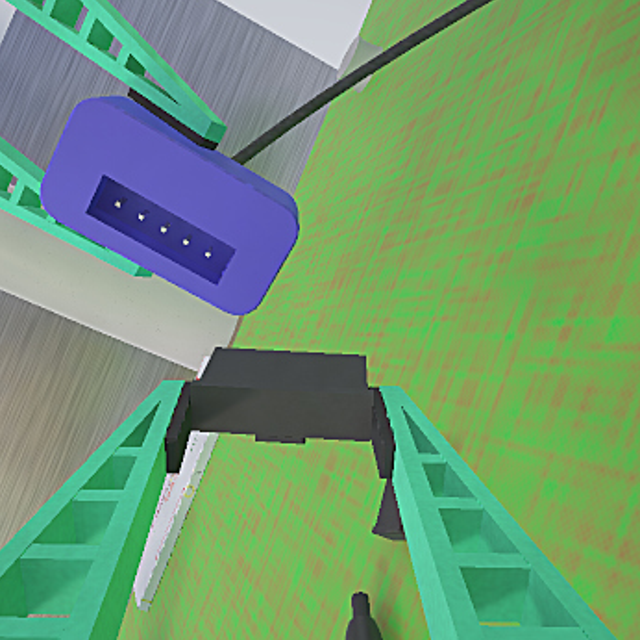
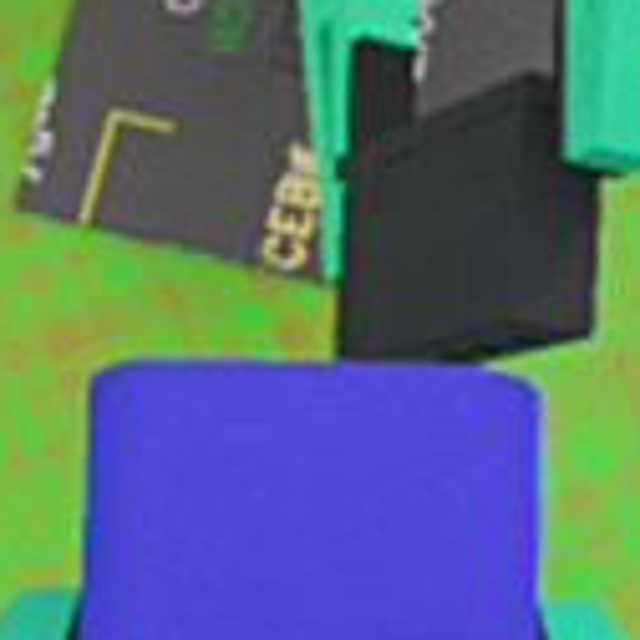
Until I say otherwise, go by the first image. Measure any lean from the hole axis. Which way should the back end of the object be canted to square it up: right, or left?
It should be canted right.

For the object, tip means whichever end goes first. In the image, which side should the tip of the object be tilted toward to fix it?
Left

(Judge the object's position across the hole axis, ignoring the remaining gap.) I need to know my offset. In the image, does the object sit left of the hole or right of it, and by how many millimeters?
Right of it, 26.4 mm

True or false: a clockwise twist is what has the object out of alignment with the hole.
False

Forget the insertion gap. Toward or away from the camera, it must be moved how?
Toward the camera

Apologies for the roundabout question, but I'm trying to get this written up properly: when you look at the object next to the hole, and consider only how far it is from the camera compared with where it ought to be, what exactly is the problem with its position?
It's too far from the camera

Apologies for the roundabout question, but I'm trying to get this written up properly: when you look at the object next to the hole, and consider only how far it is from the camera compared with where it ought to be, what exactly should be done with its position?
Move it closer to the camera
